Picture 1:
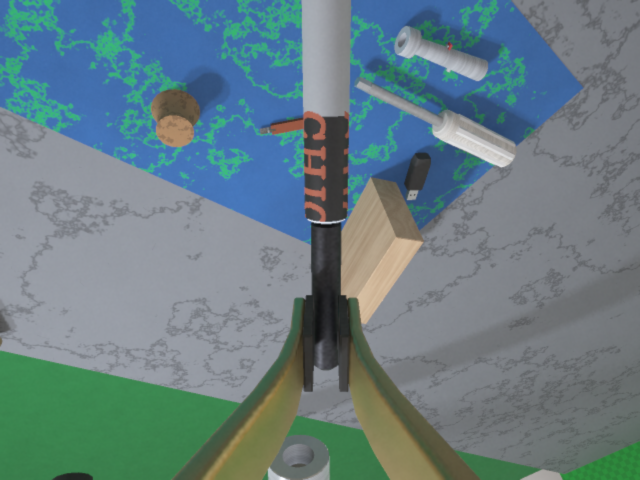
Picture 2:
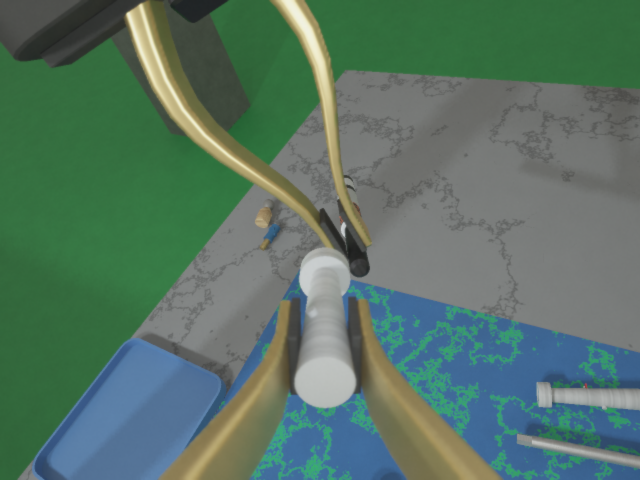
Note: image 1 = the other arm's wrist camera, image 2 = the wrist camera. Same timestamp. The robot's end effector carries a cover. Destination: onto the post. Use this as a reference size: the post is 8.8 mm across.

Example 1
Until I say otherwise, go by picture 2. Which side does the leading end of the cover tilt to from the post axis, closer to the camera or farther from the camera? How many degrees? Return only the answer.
1.6 degrees farther
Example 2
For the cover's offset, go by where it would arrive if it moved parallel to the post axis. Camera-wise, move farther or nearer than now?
Farther
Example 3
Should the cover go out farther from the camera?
Yes
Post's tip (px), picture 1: [326, 365]
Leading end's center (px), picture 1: [298, 455]
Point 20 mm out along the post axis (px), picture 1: [326, 417]
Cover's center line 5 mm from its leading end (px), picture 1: [298, 468]
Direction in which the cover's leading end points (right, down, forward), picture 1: [-0.01, -0.95, -0.30]
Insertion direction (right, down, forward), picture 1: [0.00, -0.95, -0.33]
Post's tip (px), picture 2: [360, 270]
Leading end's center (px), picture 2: [324, 269]
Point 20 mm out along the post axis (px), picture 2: [364, 292]
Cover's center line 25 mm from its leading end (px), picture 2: [324, 300]
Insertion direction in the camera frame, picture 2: [-0.01, -0.38, 0.93]
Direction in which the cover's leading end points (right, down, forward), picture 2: [0.00, -0.35, 0.94]
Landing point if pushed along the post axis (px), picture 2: [324, 248]
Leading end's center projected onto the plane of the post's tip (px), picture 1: [297, 398]
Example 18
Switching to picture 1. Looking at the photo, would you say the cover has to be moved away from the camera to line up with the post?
Yes
